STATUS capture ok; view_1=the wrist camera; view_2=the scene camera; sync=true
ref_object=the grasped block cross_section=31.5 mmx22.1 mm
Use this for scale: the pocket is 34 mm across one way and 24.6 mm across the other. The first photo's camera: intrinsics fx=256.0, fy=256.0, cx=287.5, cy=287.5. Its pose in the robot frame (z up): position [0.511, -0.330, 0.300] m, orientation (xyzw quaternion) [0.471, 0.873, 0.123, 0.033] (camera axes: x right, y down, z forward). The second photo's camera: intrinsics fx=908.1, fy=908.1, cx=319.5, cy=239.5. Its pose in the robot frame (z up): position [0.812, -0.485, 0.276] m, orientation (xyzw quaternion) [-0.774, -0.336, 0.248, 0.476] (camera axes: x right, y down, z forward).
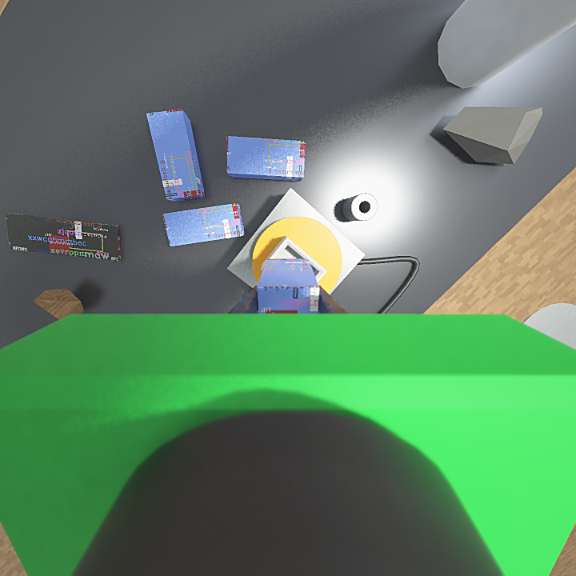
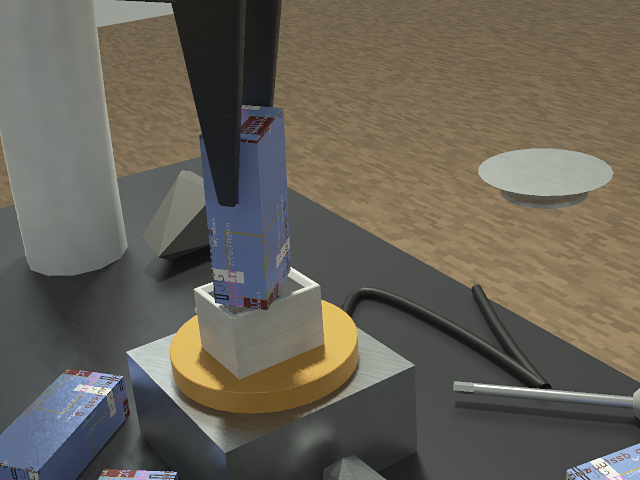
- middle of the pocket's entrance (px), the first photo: (294, 270)
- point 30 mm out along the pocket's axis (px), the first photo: (297, 278)
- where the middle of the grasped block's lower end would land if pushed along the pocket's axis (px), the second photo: (254, 292)
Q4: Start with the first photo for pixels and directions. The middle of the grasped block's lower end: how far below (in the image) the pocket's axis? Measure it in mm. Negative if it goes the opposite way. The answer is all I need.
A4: +1.0
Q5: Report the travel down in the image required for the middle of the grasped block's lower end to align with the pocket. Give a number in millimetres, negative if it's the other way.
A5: -1.0
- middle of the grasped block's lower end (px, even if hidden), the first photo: (287, 272)
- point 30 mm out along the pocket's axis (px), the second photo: (249, 221)
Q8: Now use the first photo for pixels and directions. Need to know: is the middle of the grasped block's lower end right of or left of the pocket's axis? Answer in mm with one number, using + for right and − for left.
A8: -5.2
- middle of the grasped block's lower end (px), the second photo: (254, 286)
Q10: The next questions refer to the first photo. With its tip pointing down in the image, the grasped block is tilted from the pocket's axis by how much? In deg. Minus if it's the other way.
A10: -3
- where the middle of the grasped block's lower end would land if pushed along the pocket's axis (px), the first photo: (287, 271)
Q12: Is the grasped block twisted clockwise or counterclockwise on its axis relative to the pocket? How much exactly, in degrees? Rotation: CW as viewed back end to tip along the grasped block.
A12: counterclockwise, 40°
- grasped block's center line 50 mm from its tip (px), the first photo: (287, 293)
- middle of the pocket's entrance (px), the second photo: (256, 286)
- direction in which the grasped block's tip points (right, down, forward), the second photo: [0.02, 0.87, 0.49]
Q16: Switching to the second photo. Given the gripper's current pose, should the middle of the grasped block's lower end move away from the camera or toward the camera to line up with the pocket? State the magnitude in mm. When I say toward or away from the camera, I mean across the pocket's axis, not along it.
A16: away, 5.2 mm
